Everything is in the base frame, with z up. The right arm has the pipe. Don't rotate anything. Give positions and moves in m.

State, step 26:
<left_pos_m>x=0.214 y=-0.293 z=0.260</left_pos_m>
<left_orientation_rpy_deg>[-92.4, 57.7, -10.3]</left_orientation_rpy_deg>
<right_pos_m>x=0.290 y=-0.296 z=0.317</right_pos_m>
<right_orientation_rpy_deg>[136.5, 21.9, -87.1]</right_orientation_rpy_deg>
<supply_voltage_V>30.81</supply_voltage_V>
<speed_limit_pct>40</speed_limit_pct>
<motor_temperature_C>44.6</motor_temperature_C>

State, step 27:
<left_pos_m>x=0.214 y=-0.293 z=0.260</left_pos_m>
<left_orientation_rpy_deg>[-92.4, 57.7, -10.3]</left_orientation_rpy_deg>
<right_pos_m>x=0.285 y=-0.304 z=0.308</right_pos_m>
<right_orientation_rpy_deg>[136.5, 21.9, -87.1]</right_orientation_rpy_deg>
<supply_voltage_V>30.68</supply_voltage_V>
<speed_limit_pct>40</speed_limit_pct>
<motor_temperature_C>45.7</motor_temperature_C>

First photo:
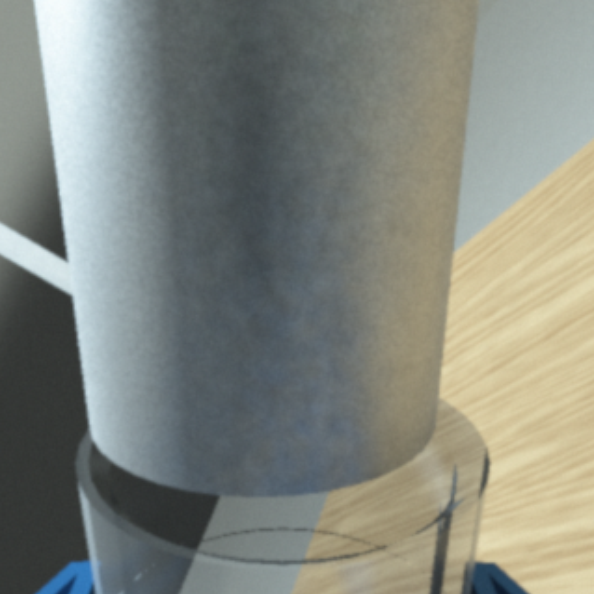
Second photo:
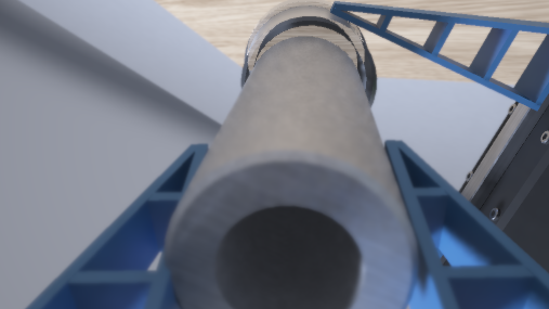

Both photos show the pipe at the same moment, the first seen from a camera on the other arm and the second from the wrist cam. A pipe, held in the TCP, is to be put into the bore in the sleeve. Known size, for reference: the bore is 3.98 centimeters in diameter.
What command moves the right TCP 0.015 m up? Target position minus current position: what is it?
x=0.000 y=0.000 z=0.015
